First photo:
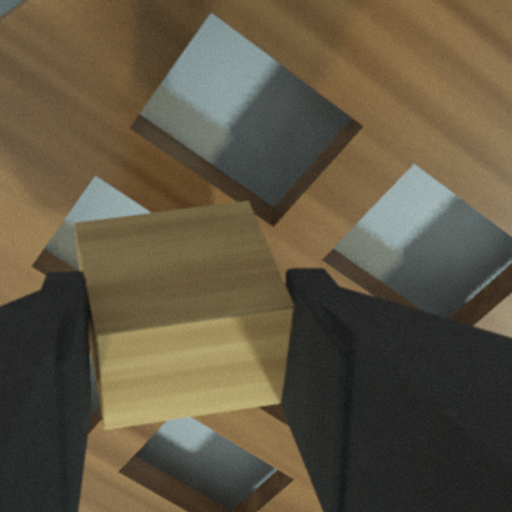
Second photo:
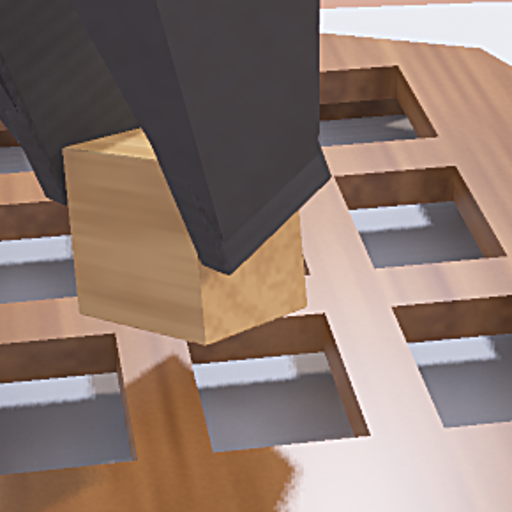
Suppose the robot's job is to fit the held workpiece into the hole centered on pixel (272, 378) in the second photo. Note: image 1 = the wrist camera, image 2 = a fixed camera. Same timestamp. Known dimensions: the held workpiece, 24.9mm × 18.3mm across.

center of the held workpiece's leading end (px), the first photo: (162, 260)
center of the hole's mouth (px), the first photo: (132, 267)
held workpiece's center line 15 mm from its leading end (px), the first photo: (183, 330)
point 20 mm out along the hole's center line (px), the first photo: (113, 337)
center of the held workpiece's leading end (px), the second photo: (191, 311)
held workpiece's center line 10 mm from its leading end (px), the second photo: (184, 237)
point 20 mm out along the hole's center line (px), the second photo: (273, 254)
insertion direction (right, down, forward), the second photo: [0.02, 0.91, 0.42]
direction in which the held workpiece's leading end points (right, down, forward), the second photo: [0.09, 0.99, 0.10]
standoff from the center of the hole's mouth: 12.0 mm
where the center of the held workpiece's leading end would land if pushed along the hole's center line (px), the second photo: (192, 385)
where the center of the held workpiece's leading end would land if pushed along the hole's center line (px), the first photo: (171, 222)
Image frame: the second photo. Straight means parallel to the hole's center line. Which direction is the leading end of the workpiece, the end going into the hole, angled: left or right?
right
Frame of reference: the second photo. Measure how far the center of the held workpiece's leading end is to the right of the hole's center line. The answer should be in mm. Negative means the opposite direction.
-10.8
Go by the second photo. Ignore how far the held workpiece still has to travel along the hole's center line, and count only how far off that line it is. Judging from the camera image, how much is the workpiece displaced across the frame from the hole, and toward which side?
10.8 mm toward the left
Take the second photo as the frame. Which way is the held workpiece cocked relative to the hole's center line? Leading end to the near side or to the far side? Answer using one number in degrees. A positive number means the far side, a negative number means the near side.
-19
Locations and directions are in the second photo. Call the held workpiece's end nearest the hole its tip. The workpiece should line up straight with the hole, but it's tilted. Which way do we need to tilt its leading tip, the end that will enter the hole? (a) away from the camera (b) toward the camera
a
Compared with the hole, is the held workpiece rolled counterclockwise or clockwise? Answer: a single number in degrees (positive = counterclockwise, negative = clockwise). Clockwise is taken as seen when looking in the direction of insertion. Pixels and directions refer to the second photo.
+36
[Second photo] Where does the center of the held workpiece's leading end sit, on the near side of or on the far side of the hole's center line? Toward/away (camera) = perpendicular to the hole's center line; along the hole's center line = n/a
near side
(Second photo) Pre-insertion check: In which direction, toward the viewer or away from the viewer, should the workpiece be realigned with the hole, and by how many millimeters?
Away from the viewer, 1.5 mm
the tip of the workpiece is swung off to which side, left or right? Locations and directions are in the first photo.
left
